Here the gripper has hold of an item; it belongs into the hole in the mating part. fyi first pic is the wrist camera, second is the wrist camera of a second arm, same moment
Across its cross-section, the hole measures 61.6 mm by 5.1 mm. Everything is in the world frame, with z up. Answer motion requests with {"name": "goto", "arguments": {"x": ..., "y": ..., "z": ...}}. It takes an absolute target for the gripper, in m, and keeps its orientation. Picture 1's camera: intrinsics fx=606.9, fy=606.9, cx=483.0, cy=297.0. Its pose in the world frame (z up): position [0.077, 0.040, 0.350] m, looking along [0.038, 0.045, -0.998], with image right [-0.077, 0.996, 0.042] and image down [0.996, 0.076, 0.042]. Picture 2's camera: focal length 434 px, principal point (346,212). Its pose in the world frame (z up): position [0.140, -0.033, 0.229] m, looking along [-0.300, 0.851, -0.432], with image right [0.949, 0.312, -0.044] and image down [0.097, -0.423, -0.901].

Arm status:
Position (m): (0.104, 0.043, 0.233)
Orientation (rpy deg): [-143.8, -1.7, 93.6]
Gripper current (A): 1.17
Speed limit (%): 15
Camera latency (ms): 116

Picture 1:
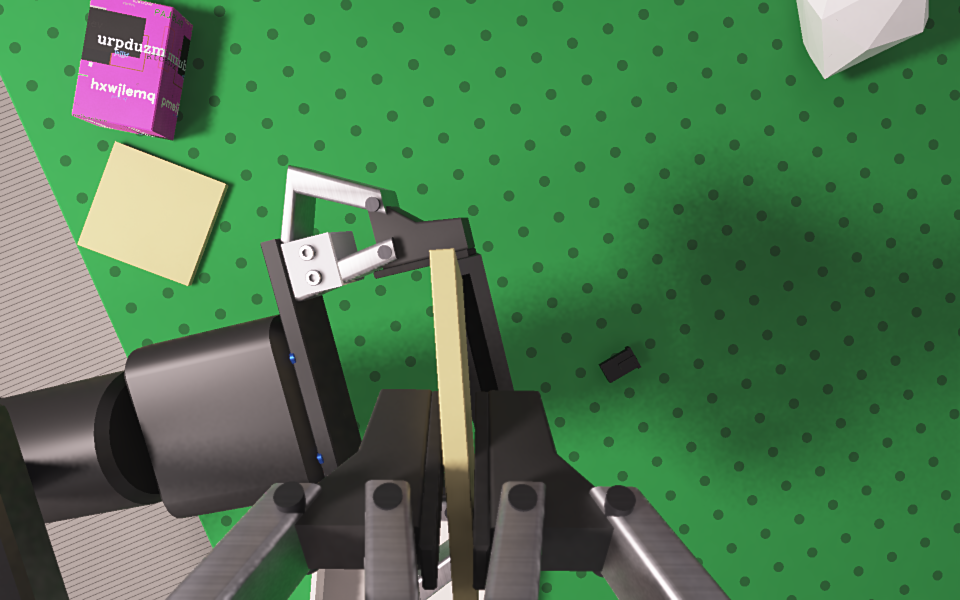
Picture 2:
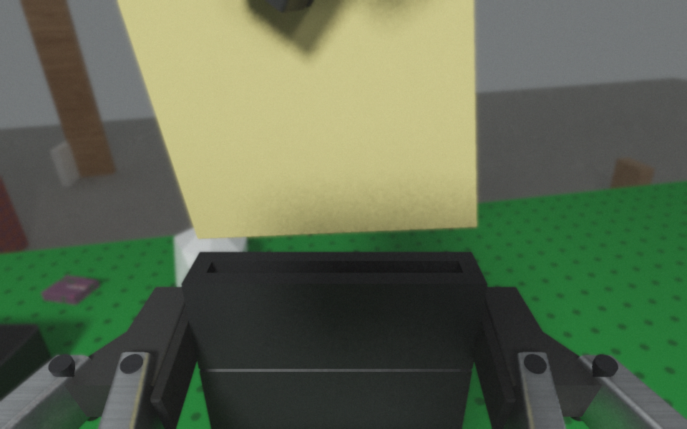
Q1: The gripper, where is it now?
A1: (0.104, 0.043, 0.233)
